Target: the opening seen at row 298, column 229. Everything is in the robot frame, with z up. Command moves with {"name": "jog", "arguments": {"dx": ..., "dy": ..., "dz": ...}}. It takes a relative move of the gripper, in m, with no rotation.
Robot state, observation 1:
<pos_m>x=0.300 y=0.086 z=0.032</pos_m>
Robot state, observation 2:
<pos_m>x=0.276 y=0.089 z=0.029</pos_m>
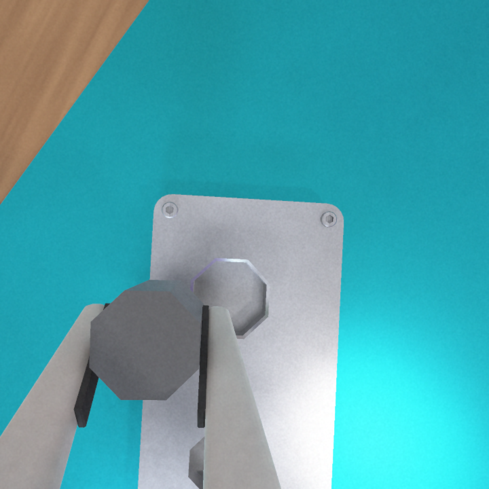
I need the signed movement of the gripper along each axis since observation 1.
x=-0.024 y=0.003 z=-0.003
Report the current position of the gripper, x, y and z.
x=0.276 y=0.089 z=0.029
